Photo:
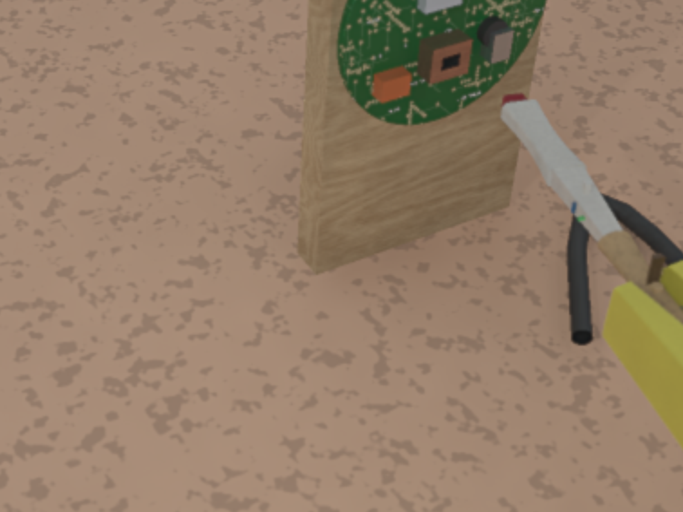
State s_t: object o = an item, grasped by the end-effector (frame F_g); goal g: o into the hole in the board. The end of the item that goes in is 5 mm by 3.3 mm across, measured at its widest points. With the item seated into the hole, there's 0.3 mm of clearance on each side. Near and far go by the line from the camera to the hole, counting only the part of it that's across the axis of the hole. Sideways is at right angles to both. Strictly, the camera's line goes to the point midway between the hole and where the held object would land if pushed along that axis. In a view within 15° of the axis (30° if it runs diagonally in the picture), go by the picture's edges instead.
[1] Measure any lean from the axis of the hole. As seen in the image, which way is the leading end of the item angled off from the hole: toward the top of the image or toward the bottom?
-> top
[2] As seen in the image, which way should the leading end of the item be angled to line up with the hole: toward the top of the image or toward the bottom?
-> bottom
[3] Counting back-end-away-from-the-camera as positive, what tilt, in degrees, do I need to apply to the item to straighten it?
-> 12 degrees
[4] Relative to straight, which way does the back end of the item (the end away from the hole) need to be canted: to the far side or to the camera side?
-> Far side
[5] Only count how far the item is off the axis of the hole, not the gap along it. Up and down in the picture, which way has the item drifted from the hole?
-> Up
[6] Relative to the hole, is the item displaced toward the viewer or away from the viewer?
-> Away from the viewer
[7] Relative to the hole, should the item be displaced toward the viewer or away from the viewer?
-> Toward the viewer
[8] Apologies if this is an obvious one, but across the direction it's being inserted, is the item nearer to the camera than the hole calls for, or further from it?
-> further
